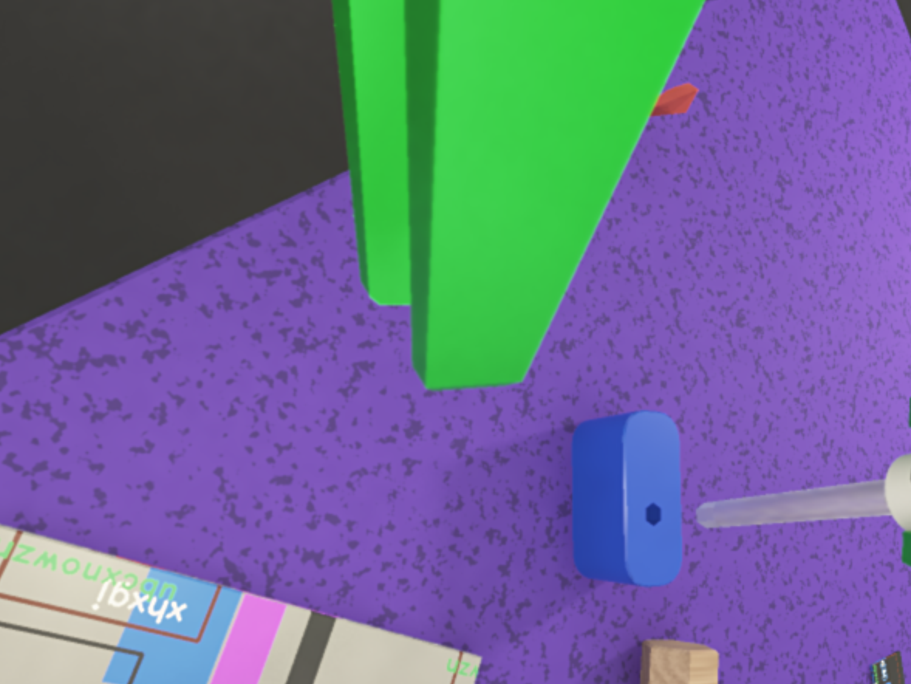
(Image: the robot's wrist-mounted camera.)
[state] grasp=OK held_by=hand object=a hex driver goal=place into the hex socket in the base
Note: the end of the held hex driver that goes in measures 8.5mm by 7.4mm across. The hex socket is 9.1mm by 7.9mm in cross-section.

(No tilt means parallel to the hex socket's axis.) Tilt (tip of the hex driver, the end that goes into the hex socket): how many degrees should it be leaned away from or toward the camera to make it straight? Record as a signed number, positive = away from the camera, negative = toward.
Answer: -11°
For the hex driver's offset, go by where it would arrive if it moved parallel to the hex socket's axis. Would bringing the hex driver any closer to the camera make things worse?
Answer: Yes
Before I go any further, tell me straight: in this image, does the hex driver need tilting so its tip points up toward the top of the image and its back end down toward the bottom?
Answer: Yes
